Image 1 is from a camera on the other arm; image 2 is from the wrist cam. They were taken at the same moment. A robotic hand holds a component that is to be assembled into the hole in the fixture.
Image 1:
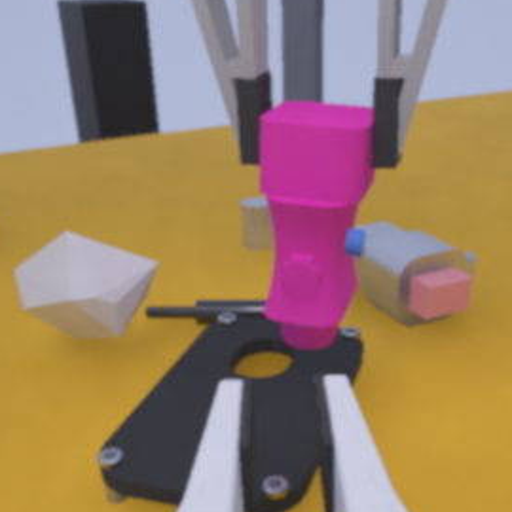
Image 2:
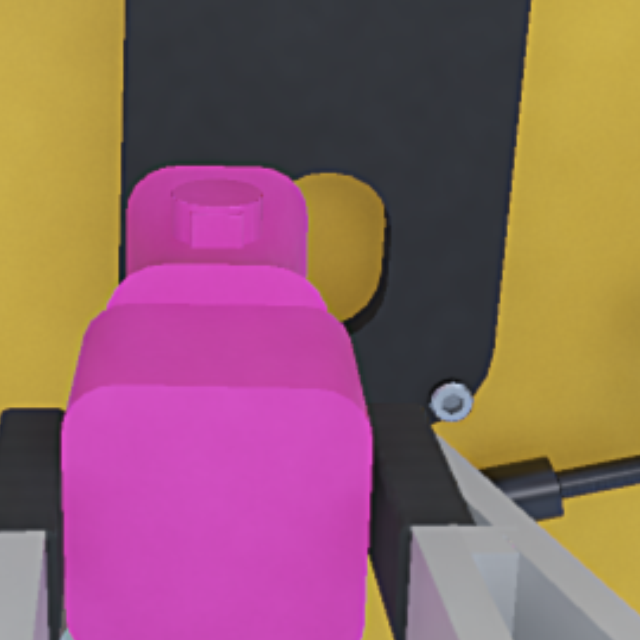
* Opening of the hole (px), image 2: (324, 258)

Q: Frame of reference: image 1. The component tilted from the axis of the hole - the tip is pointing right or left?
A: Left

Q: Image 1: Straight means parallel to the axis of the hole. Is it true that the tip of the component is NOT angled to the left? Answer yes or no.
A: no

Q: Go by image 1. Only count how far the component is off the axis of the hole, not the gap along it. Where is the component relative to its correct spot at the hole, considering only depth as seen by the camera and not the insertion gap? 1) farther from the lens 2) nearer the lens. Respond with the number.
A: 2

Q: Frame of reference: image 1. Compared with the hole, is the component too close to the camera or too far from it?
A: Too close
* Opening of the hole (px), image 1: (263, 356)

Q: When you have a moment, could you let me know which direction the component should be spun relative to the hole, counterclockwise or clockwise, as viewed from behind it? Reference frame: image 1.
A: Clockwise

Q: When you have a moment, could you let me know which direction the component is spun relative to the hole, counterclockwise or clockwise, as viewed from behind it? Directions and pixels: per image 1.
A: Counterclockwise
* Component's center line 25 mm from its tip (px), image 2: (215, 360)
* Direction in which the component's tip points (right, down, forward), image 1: [-0.03, 0.84, 0.54]

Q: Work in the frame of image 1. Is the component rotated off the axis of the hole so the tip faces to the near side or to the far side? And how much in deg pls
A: Far side, 1°
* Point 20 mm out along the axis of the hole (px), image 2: (345, 321)

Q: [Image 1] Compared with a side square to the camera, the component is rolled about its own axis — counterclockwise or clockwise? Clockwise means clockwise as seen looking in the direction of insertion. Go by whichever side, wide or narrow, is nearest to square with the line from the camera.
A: Clockwise
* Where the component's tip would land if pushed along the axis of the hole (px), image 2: (212, 240)
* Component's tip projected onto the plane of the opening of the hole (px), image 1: (310, 366)
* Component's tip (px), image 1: (310, 332)
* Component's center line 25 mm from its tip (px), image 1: (315, 245)
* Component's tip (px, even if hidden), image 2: (216, 271)
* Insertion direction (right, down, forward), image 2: [0.01, -0.26, 0.96]
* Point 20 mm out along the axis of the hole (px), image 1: (260, 292)

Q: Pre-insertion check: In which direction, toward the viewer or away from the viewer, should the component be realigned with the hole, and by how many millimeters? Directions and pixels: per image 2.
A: Away from the viewer, 6 mm

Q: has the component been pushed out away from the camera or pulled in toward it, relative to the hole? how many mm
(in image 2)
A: pulled in toward the camera, 6 mm
